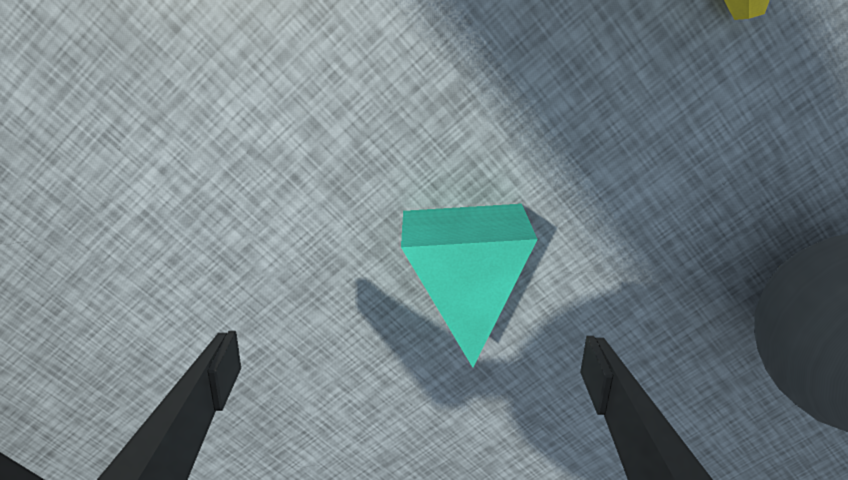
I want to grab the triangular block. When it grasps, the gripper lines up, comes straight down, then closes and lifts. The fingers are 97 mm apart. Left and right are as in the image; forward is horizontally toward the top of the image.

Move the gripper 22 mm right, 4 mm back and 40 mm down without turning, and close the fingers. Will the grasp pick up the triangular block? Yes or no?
No
